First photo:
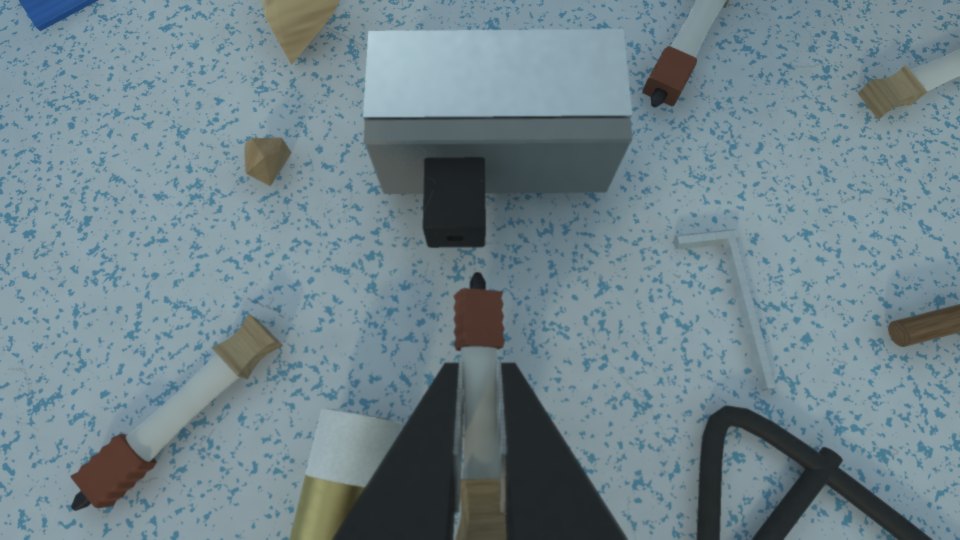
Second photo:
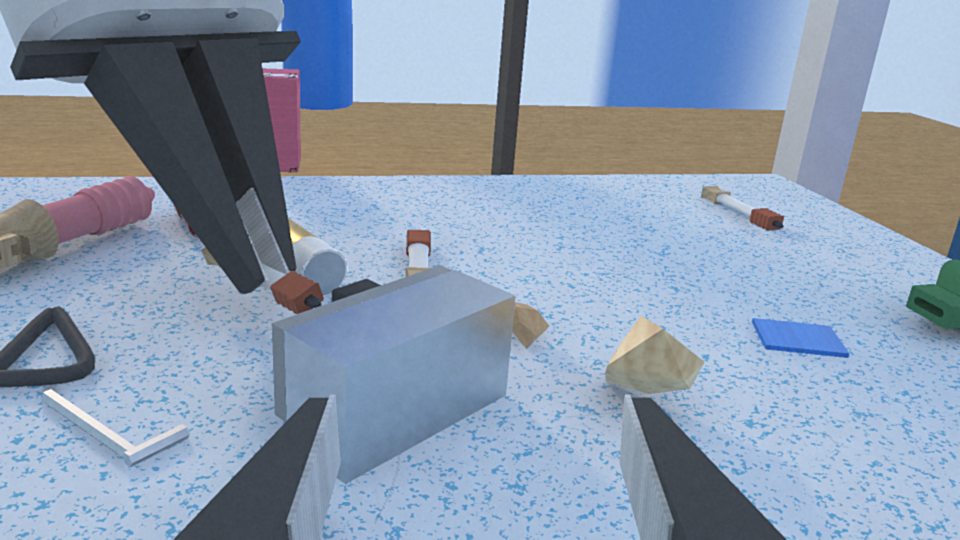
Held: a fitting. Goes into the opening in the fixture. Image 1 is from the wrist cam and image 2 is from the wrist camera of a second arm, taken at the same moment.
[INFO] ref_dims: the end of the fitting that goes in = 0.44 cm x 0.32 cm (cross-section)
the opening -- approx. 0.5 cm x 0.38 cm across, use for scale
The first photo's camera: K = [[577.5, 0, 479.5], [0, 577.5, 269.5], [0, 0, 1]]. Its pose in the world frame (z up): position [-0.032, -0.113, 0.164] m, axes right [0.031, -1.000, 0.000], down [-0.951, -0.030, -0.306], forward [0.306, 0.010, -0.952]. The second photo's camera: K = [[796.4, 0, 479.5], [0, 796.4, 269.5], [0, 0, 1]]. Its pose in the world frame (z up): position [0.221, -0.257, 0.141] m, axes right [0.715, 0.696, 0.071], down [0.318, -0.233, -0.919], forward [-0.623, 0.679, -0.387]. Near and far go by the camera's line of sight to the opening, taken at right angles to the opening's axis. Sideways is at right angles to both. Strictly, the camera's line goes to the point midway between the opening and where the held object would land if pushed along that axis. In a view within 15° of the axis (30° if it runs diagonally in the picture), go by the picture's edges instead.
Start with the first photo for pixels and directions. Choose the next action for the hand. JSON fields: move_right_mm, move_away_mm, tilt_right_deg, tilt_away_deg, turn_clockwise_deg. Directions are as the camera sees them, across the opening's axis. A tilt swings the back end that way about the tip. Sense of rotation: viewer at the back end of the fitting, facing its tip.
{"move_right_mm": -5.9, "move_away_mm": -2.2, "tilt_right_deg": -1, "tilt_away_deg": 1, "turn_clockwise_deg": -20}

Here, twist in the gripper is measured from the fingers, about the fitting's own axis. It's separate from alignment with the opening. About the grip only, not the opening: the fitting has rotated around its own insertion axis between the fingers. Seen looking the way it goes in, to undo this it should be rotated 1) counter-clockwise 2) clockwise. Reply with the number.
1

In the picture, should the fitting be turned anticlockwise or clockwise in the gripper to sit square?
anticlockwise

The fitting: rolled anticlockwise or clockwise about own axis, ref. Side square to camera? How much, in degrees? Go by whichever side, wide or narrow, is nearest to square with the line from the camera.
Unclear from this view: somewhere between 27 degrees clockwise and 2 degrees anticlockwise. I'd look again from closer, or from another side.
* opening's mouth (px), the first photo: (455, 238)
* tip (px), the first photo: (477, 272)
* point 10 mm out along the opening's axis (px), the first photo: (455, 274)
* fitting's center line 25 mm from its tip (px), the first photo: (479, 367)
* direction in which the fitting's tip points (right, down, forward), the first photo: [-0.02, -0.95, 0.32]
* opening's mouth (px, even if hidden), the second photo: (349, 303)
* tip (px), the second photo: (319, 305)
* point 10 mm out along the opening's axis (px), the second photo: (331, 293)
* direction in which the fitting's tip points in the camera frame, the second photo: [0.75, 0.31, -0.58]
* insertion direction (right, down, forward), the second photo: [0.74, 0.31, -0.60]
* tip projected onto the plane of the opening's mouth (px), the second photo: (335, 314)
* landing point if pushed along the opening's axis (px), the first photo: (477, 241)
